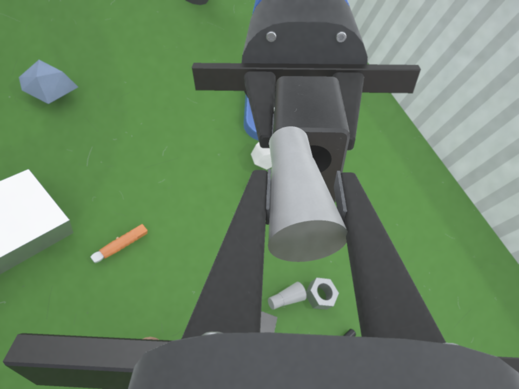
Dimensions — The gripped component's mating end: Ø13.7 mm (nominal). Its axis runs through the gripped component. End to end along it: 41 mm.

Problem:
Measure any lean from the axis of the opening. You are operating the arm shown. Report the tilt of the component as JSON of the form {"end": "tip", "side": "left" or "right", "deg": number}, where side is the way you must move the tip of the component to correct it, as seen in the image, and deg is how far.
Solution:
{"end": "tip", "side": "right", "deg": 8}
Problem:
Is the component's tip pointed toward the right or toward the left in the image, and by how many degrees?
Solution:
Toward the left, 8°
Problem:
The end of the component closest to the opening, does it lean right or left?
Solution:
It leans left.
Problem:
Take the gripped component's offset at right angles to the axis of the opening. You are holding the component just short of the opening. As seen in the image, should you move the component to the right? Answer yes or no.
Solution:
Yes
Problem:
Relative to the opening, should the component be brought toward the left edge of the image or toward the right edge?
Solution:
It should be brought toward the right edge.
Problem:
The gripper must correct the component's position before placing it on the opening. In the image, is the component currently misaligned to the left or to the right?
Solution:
To the left
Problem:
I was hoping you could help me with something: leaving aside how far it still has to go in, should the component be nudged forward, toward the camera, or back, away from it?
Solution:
back
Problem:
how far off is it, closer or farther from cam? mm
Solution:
closer, 11 mm
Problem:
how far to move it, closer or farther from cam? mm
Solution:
farther, 11 mm
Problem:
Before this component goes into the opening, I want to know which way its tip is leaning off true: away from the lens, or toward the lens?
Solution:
Toward the lens
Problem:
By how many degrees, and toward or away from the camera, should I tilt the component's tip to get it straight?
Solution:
7 degrees, away from the camera.
